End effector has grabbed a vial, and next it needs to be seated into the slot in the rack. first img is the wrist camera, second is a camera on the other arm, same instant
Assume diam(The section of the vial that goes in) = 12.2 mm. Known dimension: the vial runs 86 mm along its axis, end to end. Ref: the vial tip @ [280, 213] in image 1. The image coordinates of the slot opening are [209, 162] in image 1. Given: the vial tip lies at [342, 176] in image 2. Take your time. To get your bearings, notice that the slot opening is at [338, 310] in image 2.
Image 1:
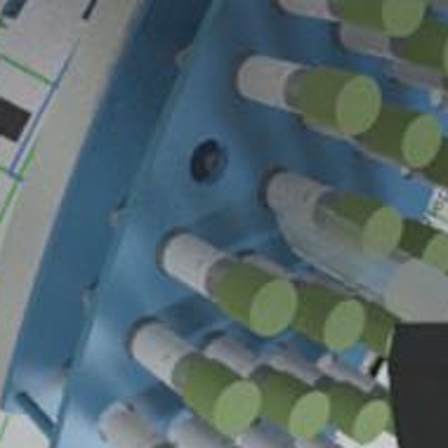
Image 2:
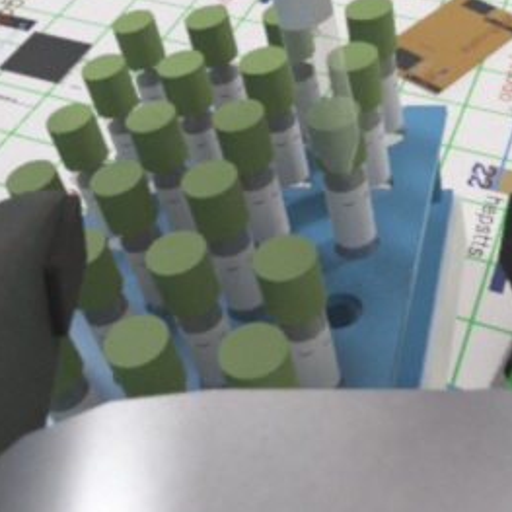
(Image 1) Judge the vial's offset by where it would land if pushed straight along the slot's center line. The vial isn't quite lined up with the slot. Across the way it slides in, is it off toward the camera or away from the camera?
toward
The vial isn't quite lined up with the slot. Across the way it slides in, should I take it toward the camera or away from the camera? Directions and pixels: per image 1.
away
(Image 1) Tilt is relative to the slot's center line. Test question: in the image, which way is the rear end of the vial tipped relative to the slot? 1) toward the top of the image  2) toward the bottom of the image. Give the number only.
2
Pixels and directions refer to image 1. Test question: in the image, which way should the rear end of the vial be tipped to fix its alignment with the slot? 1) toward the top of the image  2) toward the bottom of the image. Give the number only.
1
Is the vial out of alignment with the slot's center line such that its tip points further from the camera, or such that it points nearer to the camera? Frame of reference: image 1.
nearer
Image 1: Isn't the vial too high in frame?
No
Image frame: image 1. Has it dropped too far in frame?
Yes
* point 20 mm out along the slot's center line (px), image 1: [249, 178]
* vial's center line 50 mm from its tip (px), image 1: [432, 301]
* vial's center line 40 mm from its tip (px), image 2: [308, 27]
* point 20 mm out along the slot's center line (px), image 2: [327, 260]
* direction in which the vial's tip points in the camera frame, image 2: [0.26, 0.76, 0.60]
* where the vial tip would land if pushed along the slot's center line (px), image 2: [365, 299]
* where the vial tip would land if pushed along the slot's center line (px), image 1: [184, 170]
